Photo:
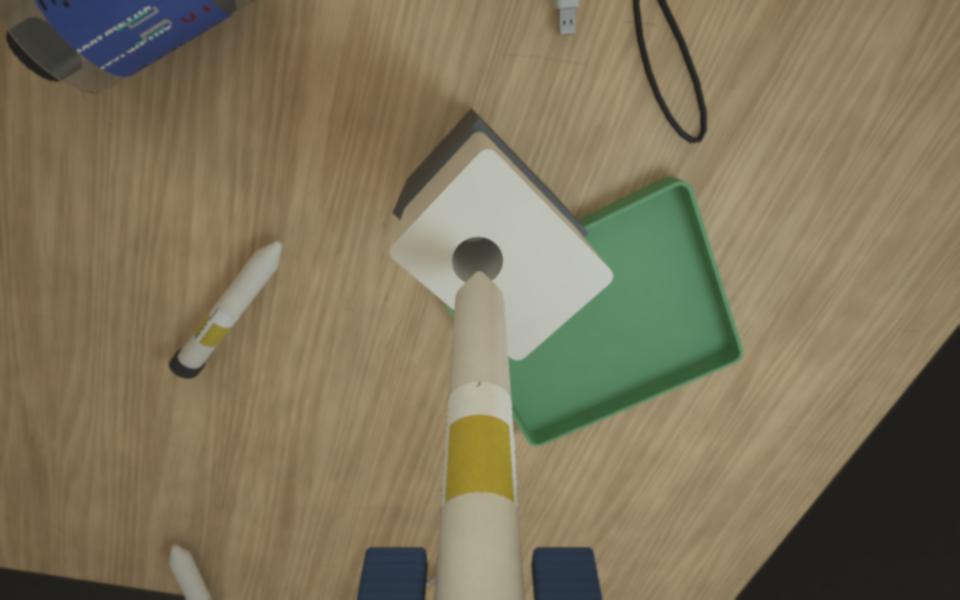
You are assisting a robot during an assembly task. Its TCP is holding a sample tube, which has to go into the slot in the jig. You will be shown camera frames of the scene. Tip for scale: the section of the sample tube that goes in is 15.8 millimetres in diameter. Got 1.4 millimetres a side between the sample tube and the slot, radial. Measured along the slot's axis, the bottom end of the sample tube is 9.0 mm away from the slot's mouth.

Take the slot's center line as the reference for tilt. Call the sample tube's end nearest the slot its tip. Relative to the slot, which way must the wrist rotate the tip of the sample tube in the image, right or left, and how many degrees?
Left, 4 degrees
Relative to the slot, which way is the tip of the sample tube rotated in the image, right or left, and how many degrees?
Right, 4 degrees
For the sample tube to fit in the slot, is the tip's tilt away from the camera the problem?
No
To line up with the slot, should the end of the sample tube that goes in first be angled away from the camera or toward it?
away
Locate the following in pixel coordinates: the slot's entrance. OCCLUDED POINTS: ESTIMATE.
[477, 261]
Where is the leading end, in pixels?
[479, 276]
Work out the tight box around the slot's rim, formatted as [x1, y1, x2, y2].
[451, 236, 503, 285]
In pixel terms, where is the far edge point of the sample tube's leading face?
[480, 280]
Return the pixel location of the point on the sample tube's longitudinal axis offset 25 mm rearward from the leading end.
[479, 321]
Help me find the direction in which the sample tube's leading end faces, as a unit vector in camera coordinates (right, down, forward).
[0.00, -0.59, 0.81]
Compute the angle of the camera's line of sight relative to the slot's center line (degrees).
20
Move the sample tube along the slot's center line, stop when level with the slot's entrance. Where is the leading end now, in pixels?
[478, 266]
